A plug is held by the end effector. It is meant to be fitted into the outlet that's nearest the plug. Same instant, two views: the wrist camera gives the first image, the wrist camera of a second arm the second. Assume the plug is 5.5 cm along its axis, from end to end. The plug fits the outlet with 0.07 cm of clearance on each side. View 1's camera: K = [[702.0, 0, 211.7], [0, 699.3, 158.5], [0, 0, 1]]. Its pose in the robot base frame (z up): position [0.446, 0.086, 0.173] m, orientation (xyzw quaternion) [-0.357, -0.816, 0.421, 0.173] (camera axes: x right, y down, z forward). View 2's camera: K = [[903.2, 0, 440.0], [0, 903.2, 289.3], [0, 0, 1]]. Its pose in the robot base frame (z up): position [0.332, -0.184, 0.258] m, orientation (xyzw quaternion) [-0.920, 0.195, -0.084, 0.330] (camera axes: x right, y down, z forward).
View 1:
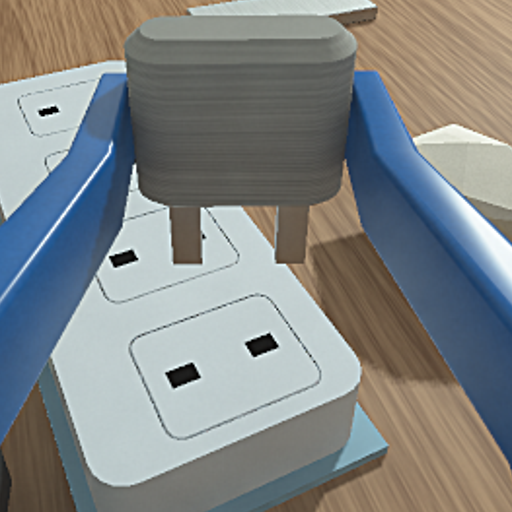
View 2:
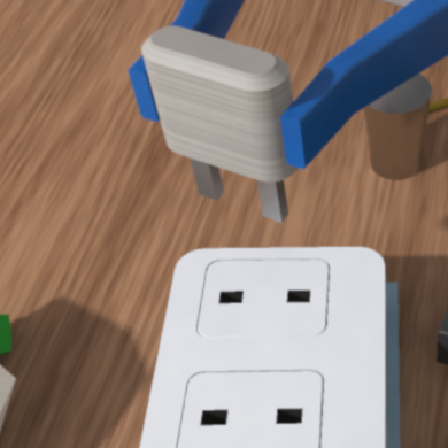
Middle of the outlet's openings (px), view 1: (223, 359)
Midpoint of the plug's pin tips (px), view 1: (238, 259)
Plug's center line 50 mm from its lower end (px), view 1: (239, 53)
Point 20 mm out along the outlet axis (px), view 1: (222, 305)
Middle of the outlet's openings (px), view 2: (265, 296)
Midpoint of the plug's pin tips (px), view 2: (243, 205)
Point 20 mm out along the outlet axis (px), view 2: (257, 255)
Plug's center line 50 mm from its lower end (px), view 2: (216, 66)
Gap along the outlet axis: 37.9 mm
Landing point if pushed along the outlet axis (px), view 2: (259, 287)
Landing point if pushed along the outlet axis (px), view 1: (237, 369)
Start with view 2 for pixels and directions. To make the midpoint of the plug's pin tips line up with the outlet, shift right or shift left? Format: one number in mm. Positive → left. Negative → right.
-1.1
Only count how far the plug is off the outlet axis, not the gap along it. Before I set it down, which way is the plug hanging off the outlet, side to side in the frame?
Left
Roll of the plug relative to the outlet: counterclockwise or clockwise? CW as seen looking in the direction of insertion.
Clockwise
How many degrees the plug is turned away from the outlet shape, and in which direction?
25.3° clockwise
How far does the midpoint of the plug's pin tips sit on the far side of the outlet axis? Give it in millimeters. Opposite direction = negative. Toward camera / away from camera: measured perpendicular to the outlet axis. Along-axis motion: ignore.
4.5
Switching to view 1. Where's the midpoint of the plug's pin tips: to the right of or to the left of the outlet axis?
Right
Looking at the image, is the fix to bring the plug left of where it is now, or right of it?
The fix is to bring it left.
